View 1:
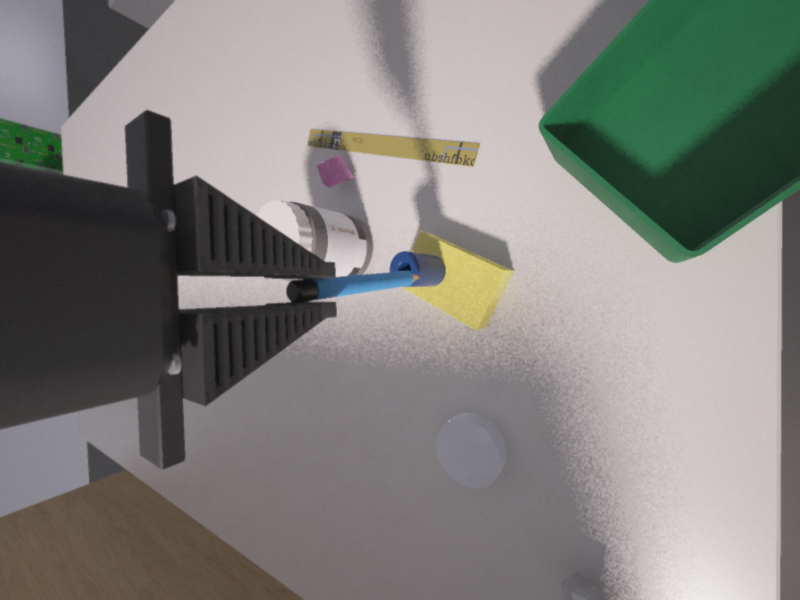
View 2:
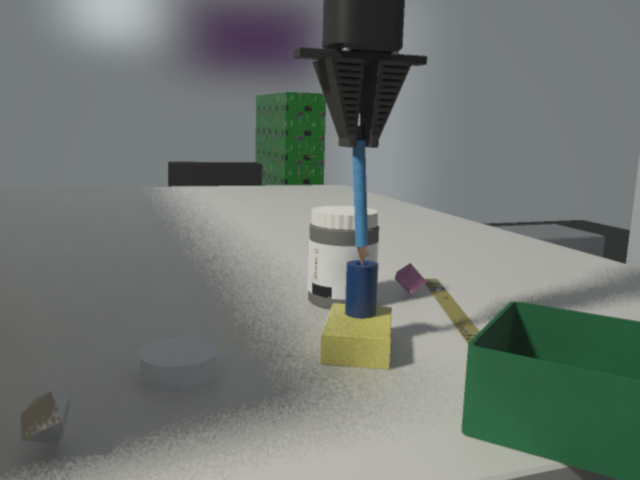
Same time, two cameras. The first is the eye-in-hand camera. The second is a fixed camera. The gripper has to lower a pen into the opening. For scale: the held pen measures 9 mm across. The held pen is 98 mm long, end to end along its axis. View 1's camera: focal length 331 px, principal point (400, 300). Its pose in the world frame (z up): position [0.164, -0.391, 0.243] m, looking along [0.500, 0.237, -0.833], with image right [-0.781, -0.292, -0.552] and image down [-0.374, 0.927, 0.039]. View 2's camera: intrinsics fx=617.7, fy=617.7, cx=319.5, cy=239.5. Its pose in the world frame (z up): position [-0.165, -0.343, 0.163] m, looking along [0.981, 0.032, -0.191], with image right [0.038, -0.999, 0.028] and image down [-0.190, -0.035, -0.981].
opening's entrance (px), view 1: (404, 269)
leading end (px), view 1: (419, 276)
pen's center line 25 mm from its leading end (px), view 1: (397, 279)
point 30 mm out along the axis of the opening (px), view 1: (376, 267)
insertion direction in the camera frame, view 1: [0.55, -0.04, 0.83]
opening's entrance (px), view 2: (362, 263)
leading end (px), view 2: (362, 265)
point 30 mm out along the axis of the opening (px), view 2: (364, 223)
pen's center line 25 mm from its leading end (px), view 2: (361, 231)
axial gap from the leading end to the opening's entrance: 1.9 mm
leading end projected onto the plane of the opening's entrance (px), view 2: (362, 268)
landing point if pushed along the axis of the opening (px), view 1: (421, 276)

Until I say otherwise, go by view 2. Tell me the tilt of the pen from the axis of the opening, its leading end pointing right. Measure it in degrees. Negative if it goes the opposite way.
4

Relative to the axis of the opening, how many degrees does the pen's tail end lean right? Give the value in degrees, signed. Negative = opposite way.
-4

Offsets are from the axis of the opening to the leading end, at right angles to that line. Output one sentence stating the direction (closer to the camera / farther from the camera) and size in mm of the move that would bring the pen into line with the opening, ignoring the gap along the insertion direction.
Move it 13.8 mm farther from the camera.

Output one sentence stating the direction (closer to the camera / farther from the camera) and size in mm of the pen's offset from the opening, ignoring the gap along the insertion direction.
The pen is 13.8 mm closer to the camera.

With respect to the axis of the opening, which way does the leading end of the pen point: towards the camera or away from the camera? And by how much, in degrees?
2° away

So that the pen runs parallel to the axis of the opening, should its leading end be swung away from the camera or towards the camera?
towards
